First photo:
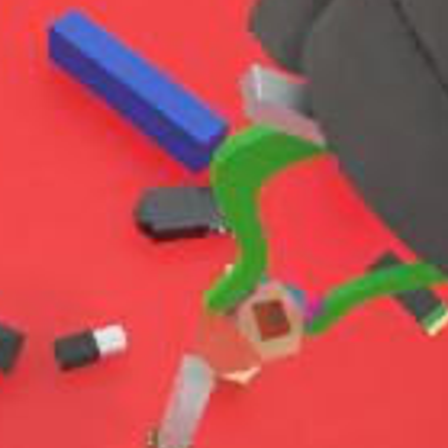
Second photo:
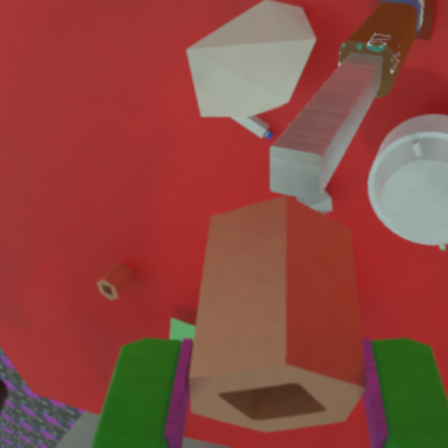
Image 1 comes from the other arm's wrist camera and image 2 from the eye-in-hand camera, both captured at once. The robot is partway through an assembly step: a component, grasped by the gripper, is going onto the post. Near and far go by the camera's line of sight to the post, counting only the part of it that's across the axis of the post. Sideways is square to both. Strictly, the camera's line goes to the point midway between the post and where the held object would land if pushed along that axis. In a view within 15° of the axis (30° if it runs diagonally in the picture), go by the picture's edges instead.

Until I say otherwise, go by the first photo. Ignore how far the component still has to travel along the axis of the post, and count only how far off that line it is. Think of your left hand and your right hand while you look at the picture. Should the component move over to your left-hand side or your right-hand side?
It should move over to the left-hand side.
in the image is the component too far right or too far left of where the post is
too far right
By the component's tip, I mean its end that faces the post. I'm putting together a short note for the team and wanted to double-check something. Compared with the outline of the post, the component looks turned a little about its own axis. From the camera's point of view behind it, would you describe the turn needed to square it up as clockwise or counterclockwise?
Clockwise
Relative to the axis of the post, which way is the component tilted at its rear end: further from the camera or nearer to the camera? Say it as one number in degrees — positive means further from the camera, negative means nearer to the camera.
-5.8
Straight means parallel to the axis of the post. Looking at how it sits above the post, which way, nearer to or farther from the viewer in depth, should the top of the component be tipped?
Away from the viewer
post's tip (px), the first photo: (198, 371)
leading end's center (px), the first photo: (225, 340)
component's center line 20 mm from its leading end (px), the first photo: (263, 323)
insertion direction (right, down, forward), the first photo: [0.03, 0.56, 0.83]
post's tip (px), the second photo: (294, 173)
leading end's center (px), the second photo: (276, 246)
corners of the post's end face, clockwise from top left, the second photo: (269, 145), (321, 154), (318, 201), (269, 191)
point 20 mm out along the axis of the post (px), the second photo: (250, 237)
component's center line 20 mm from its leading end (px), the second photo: (274, 372)
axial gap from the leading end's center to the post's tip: 21 mm
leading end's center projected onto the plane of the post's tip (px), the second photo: (318, 178)
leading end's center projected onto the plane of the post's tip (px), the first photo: (212, 371)
